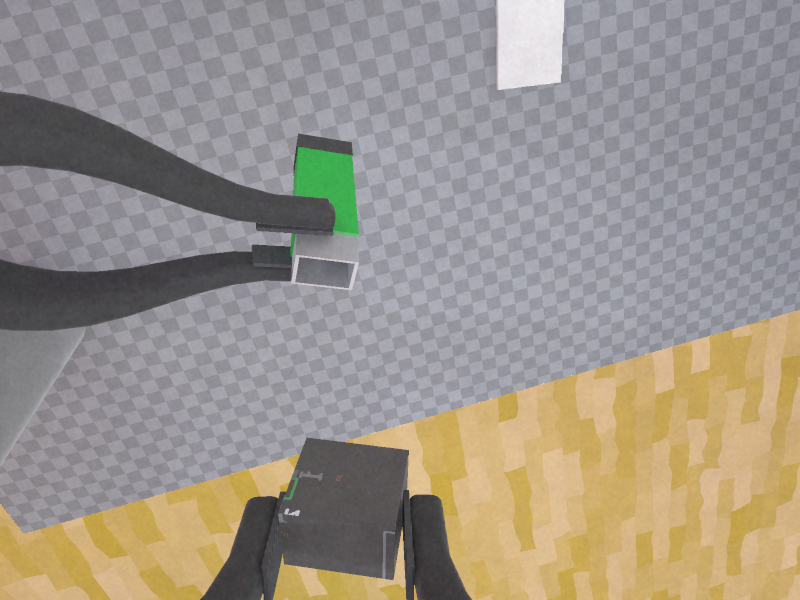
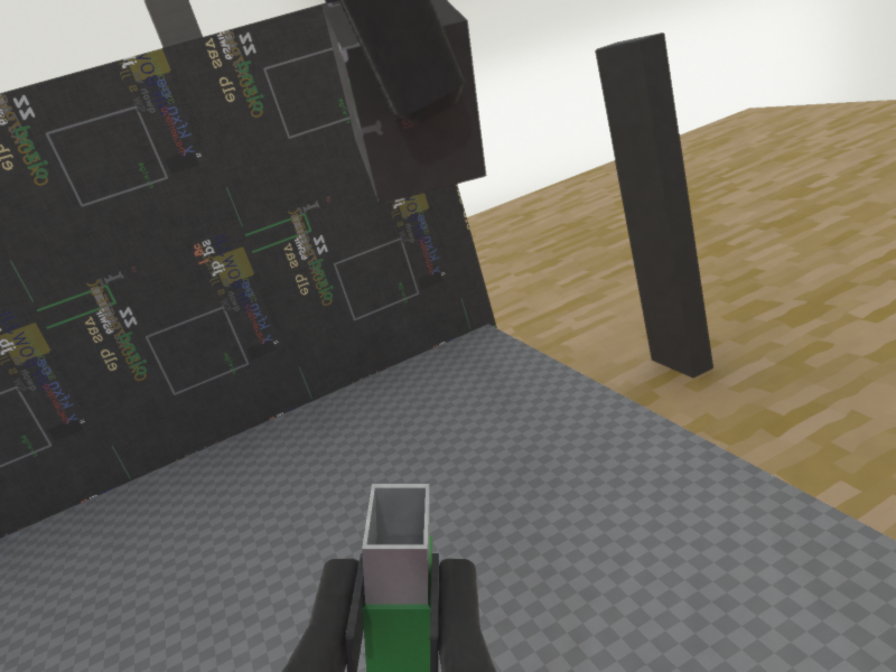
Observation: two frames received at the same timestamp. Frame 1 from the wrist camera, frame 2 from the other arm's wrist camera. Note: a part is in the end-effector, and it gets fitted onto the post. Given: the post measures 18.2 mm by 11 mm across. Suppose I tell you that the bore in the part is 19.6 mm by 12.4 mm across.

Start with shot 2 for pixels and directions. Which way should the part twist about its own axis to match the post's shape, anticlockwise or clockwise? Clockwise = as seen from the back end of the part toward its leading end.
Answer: clockwise
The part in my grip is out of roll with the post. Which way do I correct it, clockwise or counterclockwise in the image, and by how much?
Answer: Clockwise, by 13°.
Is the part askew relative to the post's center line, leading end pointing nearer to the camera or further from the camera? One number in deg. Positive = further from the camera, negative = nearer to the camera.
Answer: 16
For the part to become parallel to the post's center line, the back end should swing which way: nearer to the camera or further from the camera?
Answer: further
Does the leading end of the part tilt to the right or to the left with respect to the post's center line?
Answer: right
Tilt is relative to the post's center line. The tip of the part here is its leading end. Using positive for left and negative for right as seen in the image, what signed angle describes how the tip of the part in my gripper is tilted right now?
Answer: -10°
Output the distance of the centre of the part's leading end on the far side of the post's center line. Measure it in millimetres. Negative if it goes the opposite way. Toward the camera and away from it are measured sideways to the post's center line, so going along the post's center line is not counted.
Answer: 7
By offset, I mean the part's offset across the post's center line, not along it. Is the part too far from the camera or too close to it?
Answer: Too far from the camera, by 7 mm.
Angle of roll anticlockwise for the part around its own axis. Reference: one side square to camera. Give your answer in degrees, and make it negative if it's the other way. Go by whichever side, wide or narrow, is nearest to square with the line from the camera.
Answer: 7
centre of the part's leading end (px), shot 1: [357, 468]
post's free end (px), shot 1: [324, 273]
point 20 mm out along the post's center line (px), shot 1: [325, 321]
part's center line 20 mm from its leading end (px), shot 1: [338, 542]
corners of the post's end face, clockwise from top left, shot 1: [295, 254], [359, 262], [352, 290], [291, 283]
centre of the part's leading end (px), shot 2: [416, 158]
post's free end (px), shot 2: [397, 514]
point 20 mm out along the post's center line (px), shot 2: [394, 418]
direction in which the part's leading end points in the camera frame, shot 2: [0.15, 0.75, 0.65]
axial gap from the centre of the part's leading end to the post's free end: 62 mm
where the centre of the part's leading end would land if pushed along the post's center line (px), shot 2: [421, 489]
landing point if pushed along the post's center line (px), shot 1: [347, 286]
